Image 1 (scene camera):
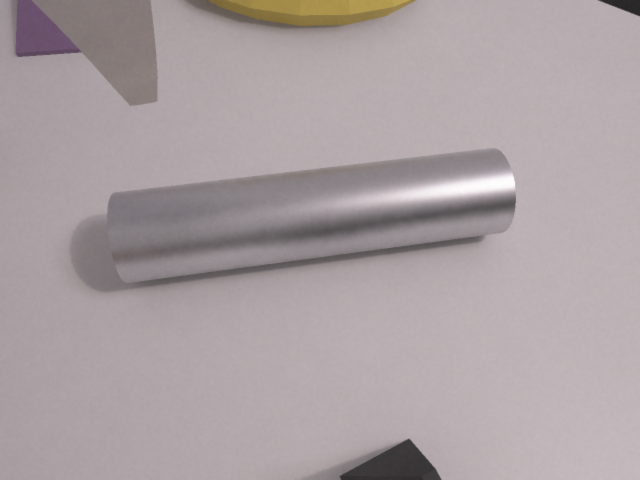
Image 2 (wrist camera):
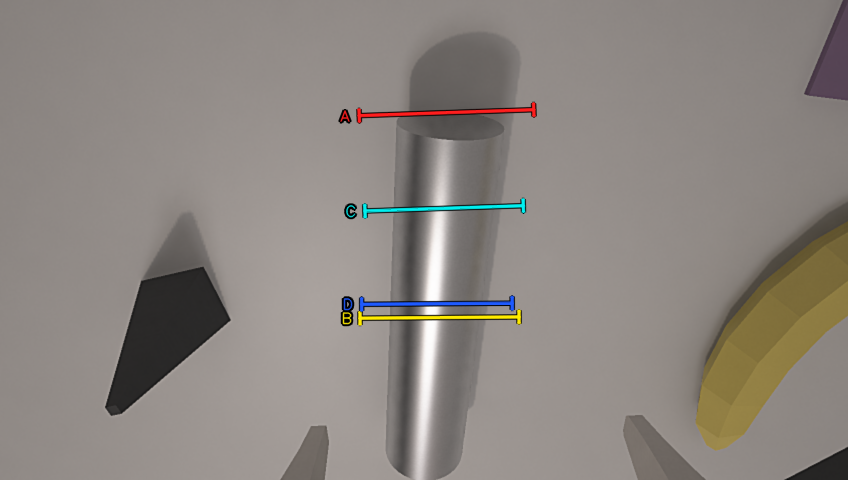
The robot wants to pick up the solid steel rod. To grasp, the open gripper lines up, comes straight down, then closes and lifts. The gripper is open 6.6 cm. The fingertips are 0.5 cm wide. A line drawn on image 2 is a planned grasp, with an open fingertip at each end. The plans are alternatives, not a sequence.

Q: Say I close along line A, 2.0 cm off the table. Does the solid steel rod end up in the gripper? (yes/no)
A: no

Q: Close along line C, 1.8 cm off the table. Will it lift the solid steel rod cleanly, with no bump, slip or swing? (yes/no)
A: no

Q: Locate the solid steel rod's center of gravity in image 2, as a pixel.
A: (434, 313)
